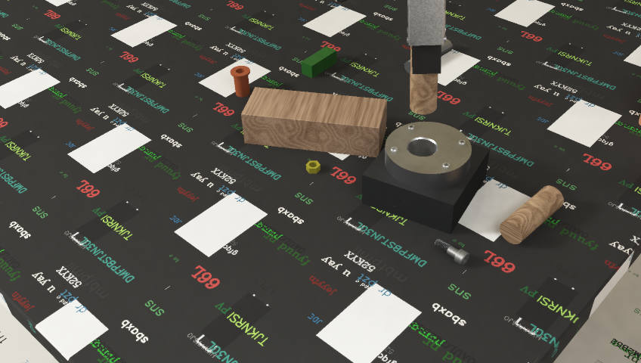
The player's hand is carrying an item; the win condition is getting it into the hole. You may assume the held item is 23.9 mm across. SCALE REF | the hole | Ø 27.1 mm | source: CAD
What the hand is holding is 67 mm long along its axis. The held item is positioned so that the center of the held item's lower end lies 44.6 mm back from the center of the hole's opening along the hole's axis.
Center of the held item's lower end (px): [423, 106]
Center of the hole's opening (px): [422, 146]
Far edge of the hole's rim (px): [422, 138]
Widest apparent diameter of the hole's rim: 29 px
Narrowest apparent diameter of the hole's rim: 18 px
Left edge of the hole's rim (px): [407, 145]
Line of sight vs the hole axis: 52°
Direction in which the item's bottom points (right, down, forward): [0.07, 0.74, 0.66]
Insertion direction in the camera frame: [0.04, 0.76, 0.65]
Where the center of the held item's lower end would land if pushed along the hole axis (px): [420, 146]
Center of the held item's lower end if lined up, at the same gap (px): [424, 107]
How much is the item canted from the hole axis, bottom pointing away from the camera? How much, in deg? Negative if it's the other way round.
2
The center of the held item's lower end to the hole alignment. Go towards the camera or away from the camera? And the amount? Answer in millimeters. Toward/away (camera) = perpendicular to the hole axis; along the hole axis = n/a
Towards, 1.1 mm
